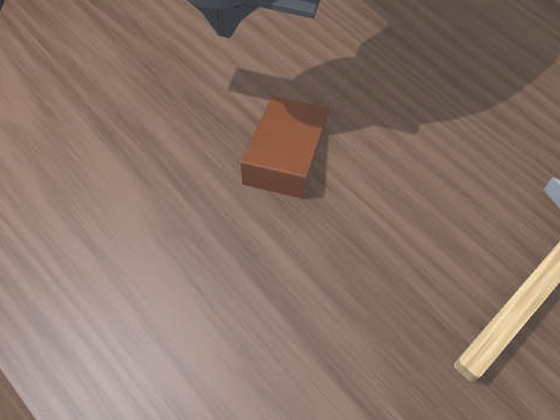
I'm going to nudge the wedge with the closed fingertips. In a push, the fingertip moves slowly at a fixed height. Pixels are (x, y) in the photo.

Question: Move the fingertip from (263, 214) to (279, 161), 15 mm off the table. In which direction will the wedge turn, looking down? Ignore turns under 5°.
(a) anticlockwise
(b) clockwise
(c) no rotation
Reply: c
